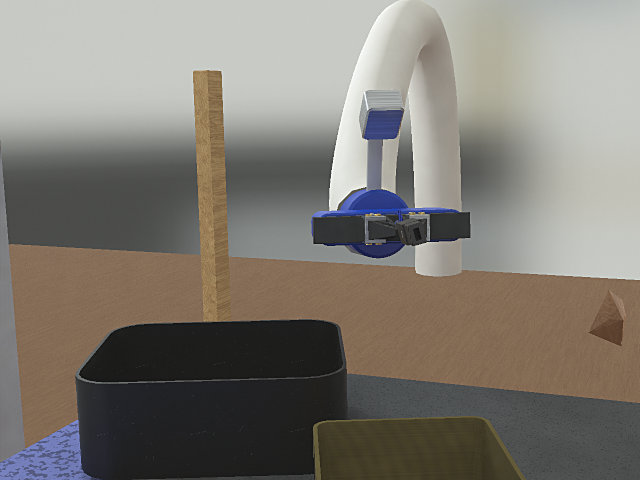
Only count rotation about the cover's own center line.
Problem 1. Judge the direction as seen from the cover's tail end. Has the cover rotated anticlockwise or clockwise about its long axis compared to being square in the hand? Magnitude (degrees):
Clockwise, 14.3 deg
